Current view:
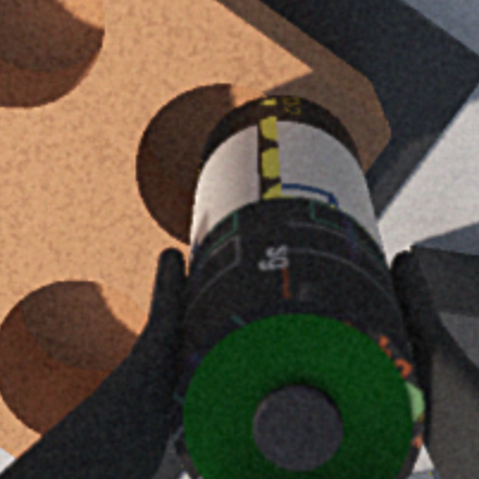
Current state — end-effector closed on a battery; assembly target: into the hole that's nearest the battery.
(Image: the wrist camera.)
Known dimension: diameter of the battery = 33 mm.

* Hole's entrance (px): (222, 168)
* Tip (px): (279, 171)
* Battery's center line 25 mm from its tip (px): (285, 247)
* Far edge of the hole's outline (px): (224, 252)
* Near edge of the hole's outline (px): (220, 83)
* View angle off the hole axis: 27°
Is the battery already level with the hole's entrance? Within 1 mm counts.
Yes
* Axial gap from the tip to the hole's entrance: 0.6 mm
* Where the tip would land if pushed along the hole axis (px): (279, 170)
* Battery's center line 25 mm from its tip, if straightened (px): (286, 243)
